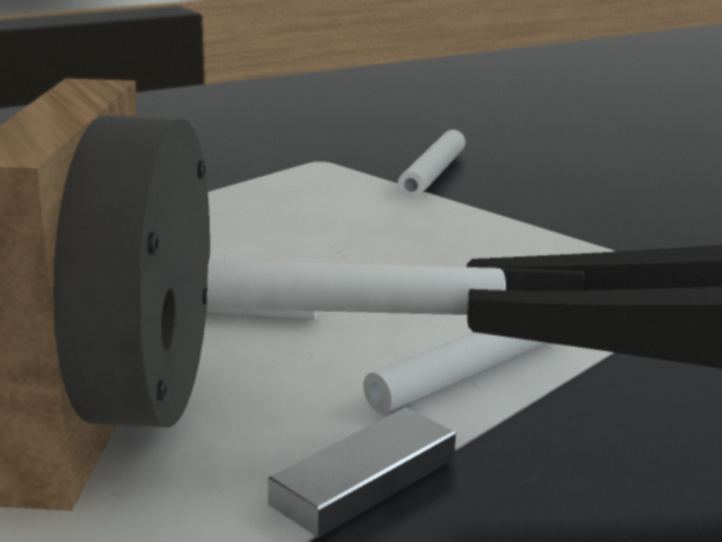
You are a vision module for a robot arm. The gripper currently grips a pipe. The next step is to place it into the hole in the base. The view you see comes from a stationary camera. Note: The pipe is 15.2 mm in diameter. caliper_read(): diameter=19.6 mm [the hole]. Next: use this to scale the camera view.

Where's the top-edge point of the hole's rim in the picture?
(170, 289)
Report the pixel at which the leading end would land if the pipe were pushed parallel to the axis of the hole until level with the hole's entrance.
(169, 282)
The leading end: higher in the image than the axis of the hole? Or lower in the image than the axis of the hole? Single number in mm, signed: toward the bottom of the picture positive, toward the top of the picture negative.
-11.9
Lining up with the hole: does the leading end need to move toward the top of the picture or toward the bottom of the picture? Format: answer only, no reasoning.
Down
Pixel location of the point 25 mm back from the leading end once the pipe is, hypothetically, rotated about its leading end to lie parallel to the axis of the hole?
(288, 287)
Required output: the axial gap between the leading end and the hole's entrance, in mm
12.2
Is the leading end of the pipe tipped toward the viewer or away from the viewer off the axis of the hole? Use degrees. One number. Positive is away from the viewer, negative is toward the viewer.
-9.2
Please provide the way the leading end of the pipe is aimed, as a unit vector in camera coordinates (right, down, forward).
[-0.99, -0.03, -0.11]
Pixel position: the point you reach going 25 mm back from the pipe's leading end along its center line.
(288, 286)
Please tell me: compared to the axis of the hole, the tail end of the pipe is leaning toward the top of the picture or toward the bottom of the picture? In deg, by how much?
1.1° up
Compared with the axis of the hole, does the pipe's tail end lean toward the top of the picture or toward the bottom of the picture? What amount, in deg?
1.1° up
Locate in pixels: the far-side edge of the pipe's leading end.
(208, 284)
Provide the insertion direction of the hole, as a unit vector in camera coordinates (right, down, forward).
[-1.00, -0.04, 0.05]
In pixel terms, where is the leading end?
(208, 283)
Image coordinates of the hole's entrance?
(168, 320)
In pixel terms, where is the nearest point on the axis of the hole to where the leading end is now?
(207, 322)
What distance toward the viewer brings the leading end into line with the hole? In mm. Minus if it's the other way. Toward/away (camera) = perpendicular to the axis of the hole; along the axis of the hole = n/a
-1.9
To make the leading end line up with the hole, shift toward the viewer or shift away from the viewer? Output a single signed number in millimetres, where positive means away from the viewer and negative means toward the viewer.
1.9
